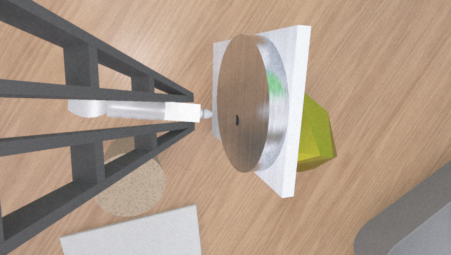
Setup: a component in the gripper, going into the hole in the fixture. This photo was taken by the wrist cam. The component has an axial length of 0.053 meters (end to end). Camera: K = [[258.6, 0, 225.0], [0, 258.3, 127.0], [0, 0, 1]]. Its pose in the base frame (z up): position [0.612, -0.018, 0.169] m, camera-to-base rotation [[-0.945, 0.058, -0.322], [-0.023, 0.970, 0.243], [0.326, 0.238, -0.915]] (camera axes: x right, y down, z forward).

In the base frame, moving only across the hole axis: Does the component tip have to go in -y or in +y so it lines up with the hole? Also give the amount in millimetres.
2.8 mm +y

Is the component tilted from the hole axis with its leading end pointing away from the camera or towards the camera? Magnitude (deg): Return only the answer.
3° away

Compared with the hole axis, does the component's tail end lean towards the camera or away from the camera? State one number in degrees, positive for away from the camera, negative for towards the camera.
-3

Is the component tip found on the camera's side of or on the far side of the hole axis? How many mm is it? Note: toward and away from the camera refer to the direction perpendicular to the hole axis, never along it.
0.4 mm to the far side

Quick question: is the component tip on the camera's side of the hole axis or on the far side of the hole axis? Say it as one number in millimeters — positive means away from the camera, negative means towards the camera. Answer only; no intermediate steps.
0.4

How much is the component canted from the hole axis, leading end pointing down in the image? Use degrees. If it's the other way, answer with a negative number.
6

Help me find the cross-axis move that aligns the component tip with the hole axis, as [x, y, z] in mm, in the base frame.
[0.0, 2.8, 1.0]

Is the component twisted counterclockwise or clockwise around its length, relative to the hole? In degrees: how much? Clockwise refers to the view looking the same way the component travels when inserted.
Hard to tell from this view: probably between 4° counterclockwise and 53° counterclockwise. A closer look or another angle would help.

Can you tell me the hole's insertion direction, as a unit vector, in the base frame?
[-1.00, 0.01, 0.00]

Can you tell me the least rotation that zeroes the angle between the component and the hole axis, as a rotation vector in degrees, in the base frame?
[0, 2, 7]
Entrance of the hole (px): (237, 120)
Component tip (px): (211, 114)
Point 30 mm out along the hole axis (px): (168, 123)
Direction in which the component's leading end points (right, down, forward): [0.93, 0.05, 0.38]
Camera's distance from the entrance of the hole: 11.5 cm
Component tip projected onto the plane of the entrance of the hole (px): (236, 113)
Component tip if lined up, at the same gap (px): (212, 121)
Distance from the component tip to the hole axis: 3.0 mm
